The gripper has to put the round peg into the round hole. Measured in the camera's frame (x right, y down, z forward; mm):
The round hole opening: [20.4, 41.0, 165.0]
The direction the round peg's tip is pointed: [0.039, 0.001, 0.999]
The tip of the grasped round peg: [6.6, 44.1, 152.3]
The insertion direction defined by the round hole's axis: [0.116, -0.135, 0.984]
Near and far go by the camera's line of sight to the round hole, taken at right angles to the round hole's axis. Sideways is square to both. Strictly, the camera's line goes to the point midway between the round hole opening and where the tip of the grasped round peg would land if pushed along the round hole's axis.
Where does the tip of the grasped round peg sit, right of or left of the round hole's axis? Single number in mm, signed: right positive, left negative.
-12.1
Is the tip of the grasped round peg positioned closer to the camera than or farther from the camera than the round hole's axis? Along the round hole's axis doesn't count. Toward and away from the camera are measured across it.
farther
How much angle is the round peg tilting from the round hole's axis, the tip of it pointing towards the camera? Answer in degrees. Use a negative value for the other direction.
-8
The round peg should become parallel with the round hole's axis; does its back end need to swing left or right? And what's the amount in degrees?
4° left
